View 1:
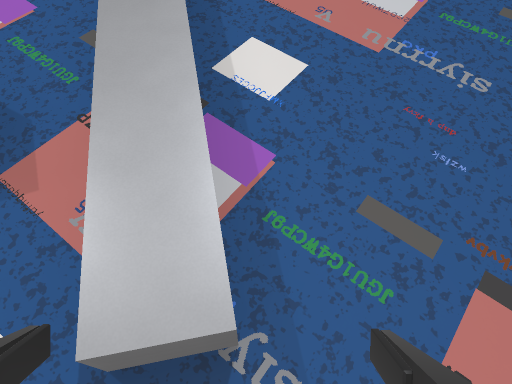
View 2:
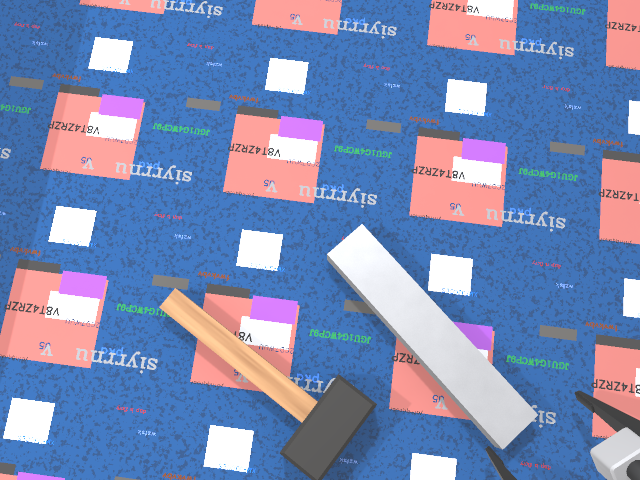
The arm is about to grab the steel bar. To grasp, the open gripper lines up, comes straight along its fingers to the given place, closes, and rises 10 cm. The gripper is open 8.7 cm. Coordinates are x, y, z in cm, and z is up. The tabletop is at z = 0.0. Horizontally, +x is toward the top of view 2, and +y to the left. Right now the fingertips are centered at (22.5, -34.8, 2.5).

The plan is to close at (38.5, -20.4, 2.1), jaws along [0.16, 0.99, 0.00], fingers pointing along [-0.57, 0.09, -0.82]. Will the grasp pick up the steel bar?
No
